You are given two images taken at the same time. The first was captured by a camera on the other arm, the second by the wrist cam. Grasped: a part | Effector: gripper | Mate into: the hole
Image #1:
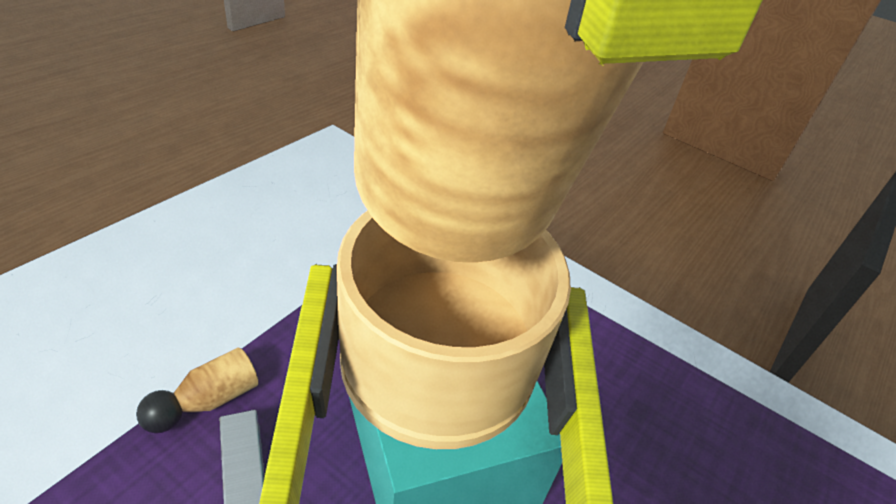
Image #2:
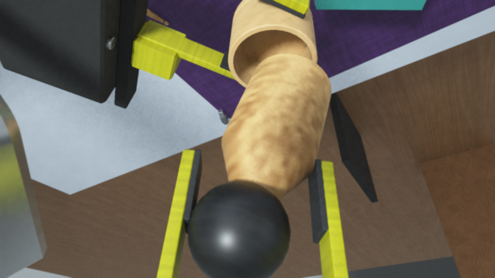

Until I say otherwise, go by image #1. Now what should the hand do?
Tilt the part's rear end 4° left and 15° away from the camera, pivoting on its leading end. Shift the part 2 mm right and 6 mm toward the camera. Then guide it straight in.
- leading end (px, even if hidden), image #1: (458, 172)
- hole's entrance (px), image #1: (455, 261)
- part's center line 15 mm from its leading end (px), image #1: (482, 89)
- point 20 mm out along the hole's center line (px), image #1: (477, 136)
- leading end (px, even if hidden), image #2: (291, 87)
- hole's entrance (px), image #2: (272, 63)
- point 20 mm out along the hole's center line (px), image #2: (272, 105)
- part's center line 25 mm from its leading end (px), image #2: (271, 141)
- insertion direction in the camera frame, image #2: [0.05, -0.80, 0.60]
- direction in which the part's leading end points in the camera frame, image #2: [0.31, -0.73, 0.61]
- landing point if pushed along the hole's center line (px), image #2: (290, 67)
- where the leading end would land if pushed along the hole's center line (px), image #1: (450, 227)

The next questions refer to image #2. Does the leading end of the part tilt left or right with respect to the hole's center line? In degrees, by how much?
15° right

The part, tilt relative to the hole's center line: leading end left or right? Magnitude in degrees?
15° right
